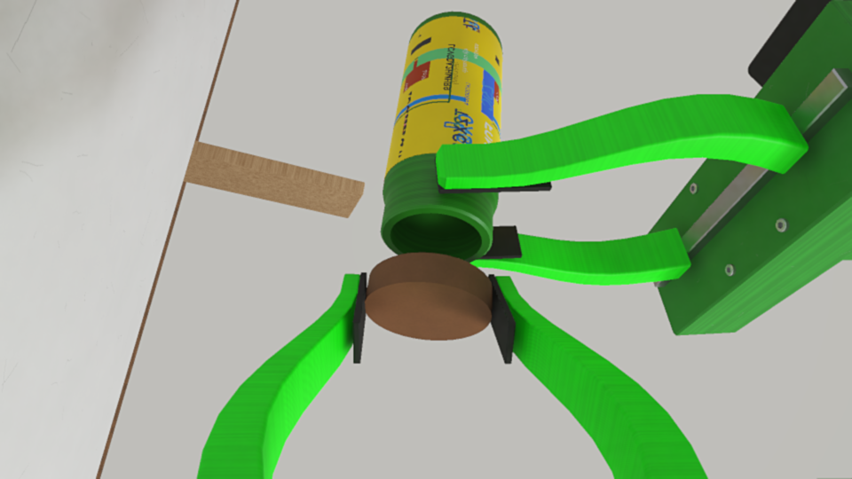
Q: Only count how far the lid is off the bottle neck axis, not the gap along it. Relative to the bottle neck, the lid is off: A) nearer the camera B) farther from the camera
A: B

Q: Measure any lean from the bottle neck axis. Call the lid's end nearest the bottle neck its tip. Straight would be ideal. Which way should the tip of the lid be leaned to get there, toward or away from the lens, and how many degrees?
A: Toward the lens, 2.0°
